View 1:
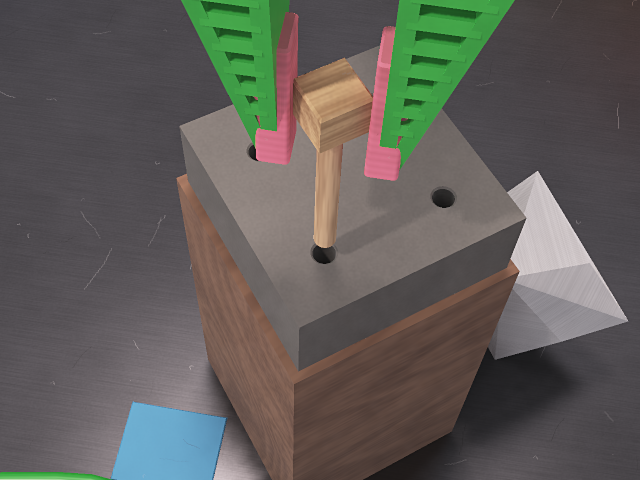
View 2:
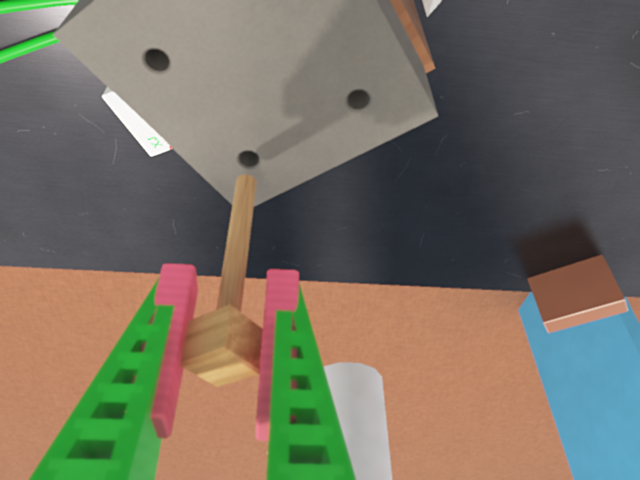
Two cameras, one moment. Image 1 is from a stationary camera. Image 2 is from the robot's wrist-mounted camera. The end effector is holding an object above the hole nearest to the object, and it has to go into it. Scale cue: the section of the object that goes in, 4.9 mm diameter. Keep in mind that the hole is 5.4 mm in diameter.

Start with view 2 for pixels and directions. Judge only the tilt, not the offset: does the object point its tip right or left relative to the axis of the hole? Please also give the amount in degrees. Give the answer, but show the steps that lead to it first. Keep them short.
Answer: Tip at (246,182)
50 mm back along its center line: (221,364)
If it were straight, that would be at (221,363)
The difference has a component of 0.6 px left
At about 5.54 px/mm, that's 0.6 / 5.54 = 0.1 mm
Its tail end leans asin(0.1 / 50) = 0° that way
Answer: 0 degrees
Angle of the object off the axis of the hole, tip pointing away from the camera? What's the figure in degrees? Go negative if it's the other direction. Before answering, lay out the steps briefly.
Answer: Tip at (246,182)
50 mm back along its center line: (221,364)
If it were straight, that would be at (221,363)
The difference has a component of 1.4 px farther from the camera
At about 2.65 px/mm, that's 1.4 / 2.65 = 0.5 mm
Its tail end leans asin(0.5 / 50) = 1° that way, so its tip points closer to the camera
Answer: -1
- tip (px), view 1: (324,238)
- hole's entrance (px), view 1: (324,252)
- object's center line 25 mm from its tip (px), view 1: (328,173)
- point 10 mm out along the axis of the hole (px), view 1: (325,229)
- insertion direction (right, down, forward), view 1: [-0.03, 0.52, 0.86]
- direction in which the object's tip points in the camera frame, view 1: [-0.02, 0.51, 0.86]
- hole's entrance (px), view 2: (249,159)
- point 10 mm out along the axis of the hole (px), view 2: (245,185)
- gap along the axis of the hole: 7.7 mm
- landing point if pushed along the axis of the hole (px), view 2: (249,162)
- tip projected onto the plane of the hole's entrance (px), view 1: (323,255)
